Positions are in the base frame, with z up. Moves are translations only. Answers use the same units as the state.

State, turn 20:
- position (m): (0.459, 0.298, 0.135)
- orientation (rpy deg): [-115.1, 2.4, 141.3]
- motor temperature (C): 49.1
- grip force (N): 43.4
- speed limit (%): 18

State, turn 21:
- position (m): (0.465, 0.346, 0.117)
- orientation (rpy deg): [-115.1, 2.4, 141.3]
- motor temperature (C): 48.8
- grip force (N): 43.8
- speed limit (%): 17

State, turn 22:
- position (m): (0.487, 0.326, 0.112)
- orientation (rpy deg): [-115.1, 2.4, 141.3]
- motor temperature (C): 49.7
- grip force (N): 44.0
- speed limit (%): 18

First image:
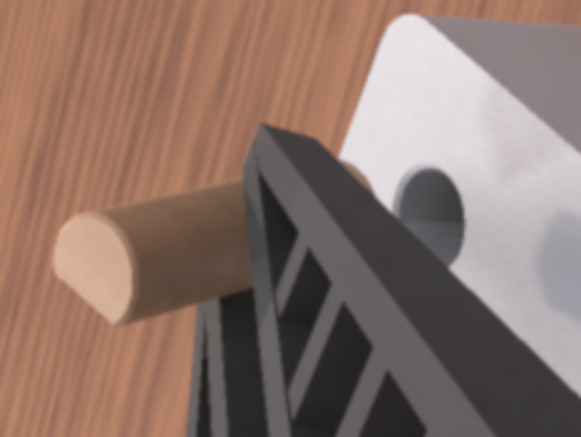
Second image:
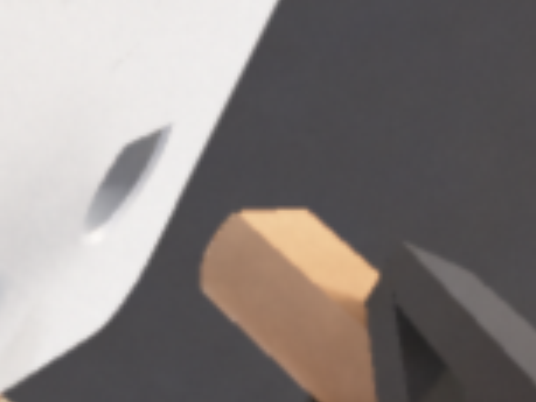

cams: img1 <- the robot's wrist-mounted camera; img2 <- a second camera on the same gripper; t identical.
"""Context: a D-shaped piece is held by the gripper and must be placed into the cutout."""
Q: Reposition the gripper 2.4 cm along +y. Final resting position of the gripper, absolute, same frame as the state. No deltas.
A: (0.487, 0.350, 0.112)
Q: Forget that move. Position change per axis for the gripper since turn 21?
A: (0.022, -0.020, -0.005)
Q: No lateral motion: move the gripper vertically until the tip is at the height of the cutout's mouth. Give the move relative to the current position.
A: (0.000, 0.000, -0.008)
